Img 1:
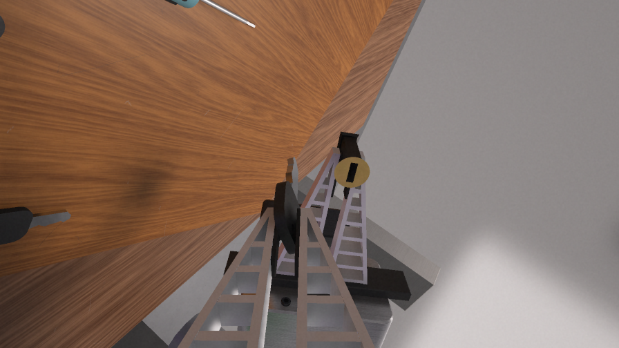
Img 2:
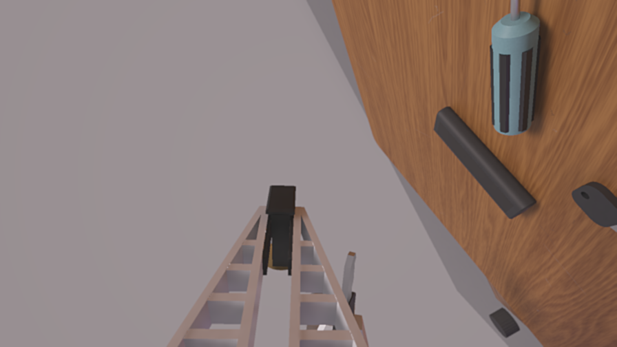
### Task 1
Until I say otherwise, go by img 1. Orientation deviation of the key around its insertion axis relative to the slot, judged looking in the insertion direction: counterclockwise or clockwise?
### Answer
counterclockwise

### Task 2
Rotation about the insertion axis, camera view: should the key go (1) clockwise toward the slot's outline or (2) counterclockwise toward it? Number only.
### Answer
1

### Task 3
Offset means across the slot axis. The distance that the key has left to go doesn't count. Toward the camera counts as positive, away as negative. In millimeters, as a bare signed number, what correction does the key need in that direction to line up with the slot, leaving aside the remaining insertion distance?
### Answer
-8.8

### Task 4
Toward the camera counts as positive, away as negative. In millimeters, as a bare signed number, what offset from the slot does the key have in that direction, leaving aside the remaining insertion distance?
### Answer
8.8

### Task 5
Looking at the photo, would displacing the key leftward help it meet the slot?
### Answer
No

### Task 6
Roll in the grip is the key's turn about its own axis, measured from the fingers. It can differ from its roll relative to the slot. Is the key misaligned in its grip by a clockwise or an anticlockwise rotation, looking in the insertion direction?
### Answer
Anticlockwise

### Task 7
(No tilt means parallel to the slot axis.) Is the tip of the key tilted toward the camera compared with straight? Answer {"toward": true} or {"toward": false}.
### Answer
{"toward": true}
